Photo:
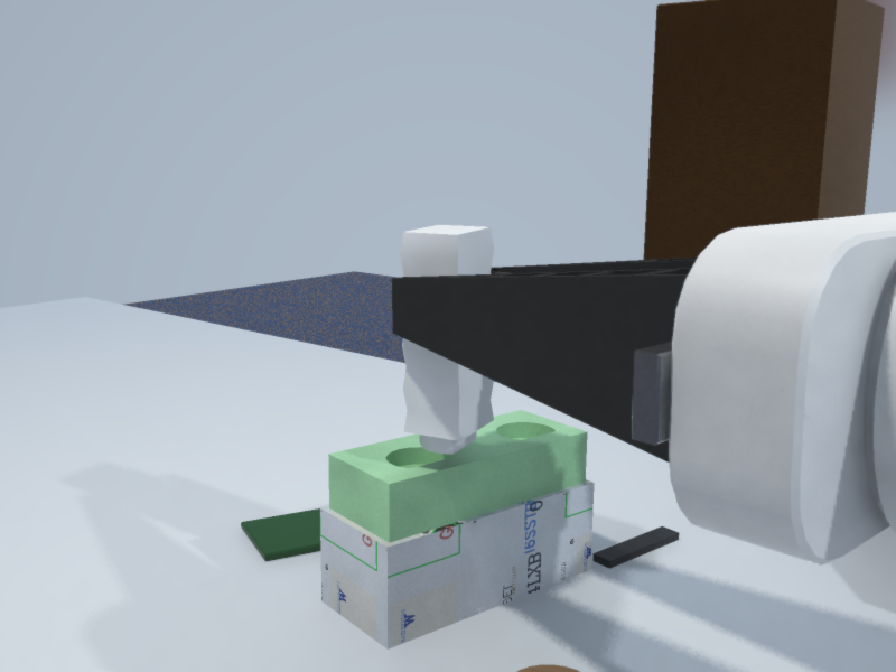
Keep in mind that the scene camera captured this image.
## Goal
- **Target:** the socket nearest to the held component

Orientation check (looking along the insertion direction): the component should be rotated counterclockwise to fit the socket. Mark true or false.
False
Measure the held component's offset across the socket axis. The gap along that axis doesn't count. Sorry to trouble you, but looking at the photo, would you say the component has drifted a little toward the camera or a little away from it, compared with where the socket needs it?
toward
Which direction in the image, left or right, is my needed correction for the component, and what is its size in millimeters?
Left, 10.2 mm
